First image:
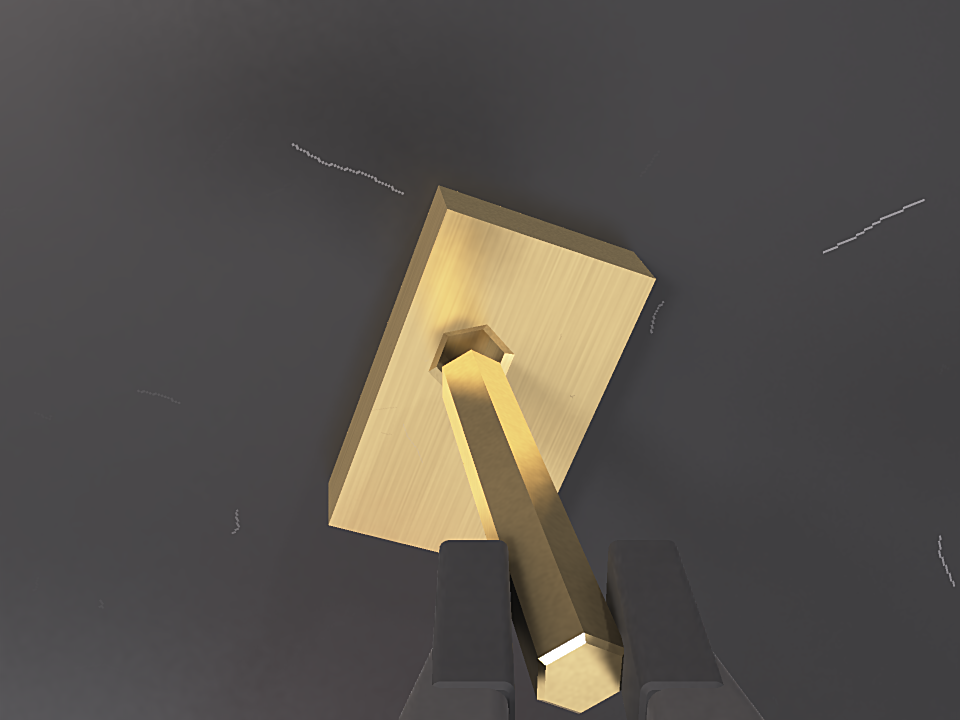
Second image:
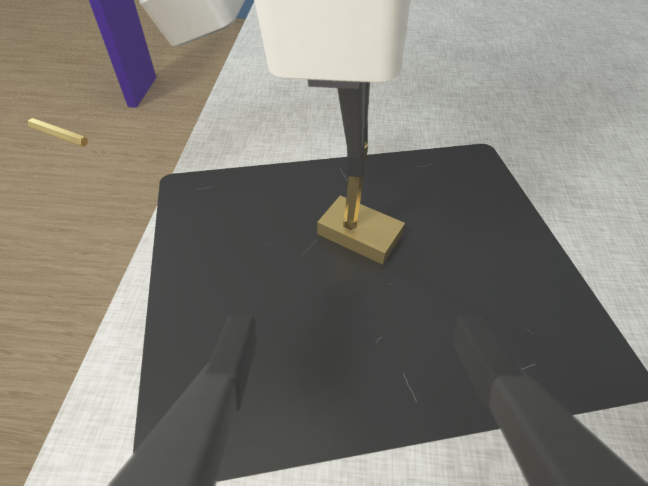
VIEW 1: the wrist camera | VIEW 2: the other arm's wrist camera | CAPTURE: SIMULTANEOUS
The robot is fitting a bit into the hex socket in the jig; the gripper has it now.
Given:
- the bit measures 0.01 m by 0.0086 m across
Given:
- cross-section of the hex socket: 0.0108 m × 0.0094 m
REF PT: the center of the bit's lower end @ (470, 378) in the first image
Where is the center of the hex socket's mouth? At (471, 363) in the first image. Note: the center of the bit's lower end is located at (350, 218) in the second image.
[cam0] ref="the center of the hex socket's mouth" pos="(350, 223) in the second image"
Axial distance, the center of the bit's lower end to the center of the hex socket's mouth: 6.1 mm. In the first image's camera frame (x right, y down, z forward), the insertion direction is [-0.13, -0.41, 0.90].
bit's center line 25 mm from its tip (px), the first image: (502, 463)
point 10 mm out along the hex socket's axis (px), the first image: (479, 391)
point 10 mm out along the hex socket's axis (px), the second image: (351, 214)
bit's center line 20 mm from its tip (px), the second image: (353, 198)
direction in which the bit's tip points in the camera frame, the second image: [-0.05, 0.68, 0.73]
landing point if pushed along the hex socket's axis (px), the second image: (350, 224)
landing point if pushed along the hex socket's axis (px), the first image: (465, 361)
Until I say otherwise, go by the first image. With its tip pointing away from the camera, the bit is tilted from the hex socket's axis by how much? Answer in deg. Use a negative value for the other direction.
-2
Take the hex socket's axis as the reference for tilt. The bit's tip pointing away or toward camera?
toward
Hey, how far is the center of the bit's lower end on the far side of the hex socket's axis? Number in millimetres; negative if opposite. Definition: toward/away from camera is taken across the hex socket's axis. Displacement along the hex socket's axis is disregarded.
-0.6
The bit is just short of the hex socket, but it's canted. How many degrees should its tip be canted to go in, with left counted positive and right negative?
-2°
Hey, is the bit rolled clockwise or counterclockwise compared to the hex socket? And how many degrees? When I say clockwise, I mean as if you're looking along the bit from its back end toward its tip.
21° counterclockwise
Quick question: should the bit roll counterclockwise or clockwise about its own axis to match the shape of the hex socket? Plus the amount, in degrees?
21° clockwise
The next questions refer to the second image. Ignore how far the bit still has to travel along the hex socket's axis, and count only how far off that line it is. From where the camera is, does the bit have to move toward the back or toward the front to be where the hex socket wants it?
back
